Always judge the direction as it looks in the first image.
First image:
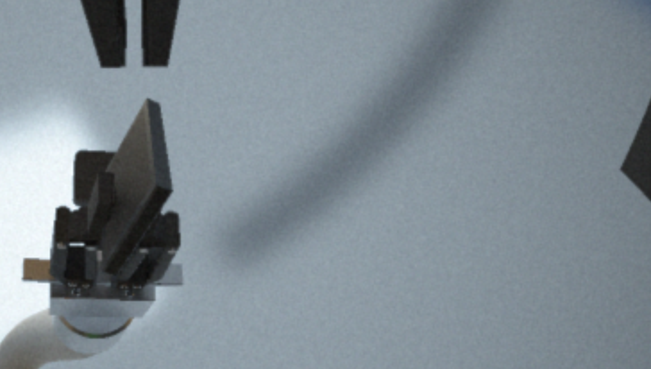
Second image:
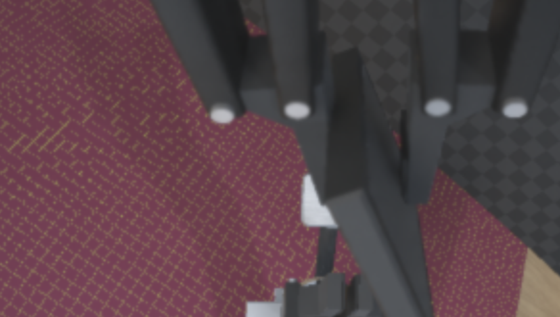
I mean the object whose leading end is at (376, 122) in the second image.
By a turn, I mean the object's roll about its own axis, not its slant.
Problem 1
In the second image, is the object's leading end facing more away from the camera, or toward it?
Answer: away
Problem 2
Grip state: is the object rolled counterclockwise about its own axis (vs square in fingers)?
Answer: no
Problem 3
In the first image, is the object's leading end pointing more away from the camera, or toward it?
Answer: toward
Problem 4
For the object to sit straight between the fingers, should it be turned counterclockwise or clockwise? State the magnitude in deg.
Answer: counterclockwise, 19°
